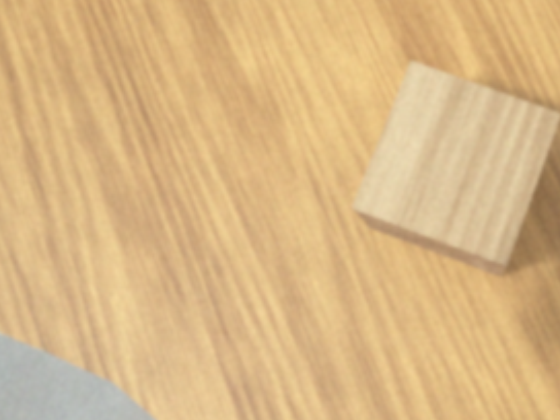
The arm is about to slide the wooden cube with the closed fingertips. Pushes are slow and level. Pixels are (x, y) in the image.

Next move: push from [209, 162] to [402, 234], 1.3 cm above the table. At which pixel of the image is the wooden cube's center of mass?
[458, 175]

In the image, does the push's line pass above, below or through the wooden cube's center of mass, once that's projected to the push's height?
Below it

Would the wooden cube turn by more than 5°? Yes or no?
Yes
